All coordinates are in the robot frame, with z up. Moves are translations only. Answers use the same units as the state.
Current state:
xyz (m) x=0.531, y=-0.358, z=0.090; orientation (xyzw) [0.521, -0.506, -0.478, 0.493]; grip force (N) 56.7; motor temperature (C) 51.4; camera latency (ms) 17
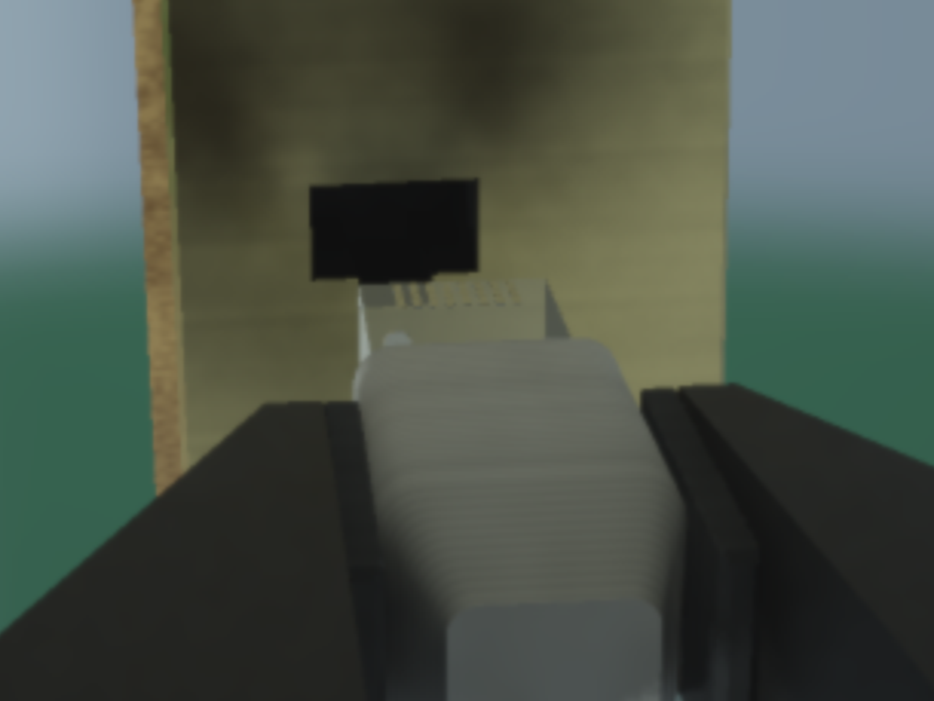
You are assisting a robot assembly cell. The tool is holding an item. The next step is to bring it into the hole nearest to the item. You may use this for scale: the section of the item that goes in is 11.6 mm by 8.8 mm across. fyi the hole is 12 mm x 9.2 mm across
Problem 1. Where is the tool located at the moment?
x=0.531, y=-0.358, z=0.090

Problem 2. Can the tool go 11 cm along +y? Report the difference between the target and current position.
x=0.000, y=0.110, z=0.000
